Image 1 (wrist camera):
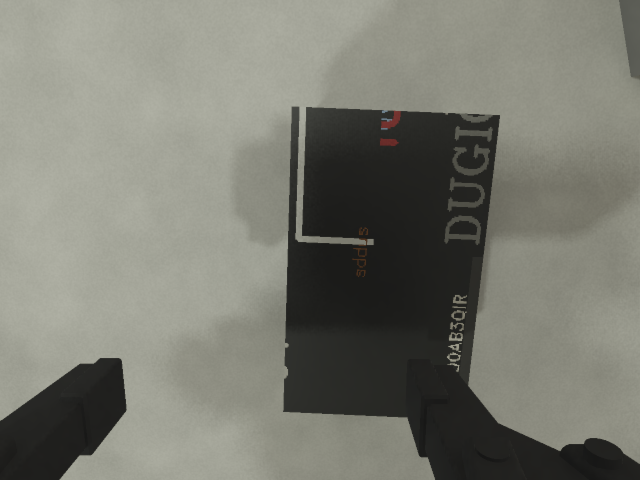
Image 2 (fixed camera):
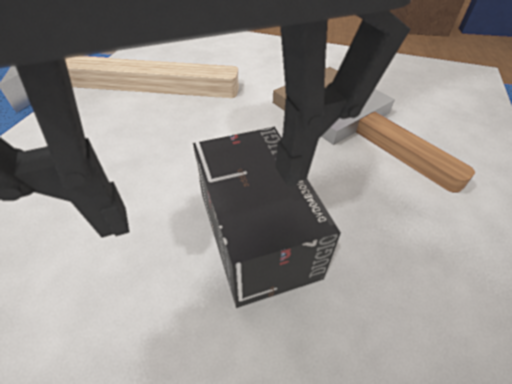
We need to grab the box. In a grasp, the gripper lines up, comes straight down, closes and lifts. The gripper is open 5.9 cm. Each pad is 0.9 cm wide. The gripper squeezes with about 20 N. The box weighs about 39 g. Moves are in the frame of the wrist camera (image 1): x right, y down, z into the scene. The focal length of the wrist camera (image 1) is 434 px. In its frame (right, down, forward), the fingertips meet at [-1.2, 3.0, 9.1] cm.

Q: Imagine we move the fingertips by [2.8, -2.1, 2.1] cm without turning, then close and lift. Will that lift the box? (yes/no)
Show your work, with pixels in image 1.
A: Open fingertips: [271, 277] and [499, 277]
Their height above the table: 3.7 cm
Way in: clear.
The fingers overlap it by 0.5 cm from their tips.
Width at the pads: 4.7 cm
Once gripped, the pads press on it head-on.
Weight: about 39 g
Center of mass: [374, 254], 0.3 cm horizontally from the middle of where it's gripped
The pads can hold that.
Answer: yes

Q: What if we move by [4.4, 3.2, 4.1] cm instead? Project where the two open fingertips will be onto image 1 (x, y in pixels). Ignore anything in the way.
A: [329, 444] and [523, 445]

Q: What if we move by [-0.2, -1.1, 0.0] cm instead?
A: [114, 332] and [394, 333]

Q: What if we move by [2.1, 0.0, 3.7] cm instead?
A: [252, 343] and [453, 343]

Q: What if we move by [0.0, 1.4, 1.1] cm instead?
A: [146, 426] and [396, 428]
